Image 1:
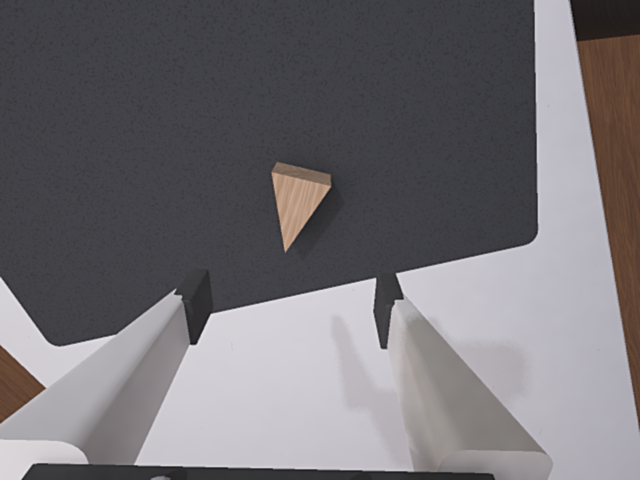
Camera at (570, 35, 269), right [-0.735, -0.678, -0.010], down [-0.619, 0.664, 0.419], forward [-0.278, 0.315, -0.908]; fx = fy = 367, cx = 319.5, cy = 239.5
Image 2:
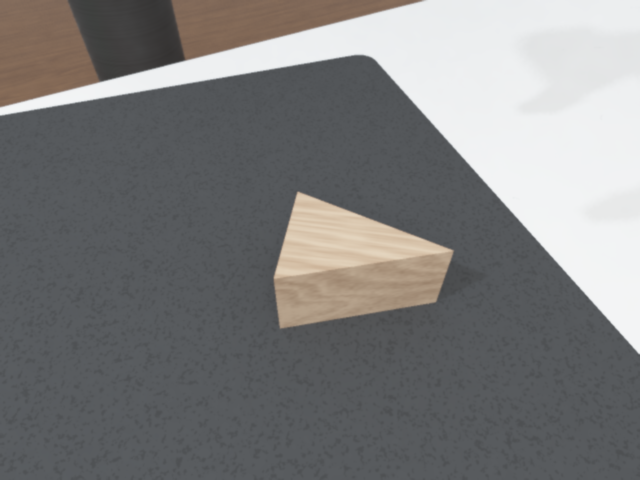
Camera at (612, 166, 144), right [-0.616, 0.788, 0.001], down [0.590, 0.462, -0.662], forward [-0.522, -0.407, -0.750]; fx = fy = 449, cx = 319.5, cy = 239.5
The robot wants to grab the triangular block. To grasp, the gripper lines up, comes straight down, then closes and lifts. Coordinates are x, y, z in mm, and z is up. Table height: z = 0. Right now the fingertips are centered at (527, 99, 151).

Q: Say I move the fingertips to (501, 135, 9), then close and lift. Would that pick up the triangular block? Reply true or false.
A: true
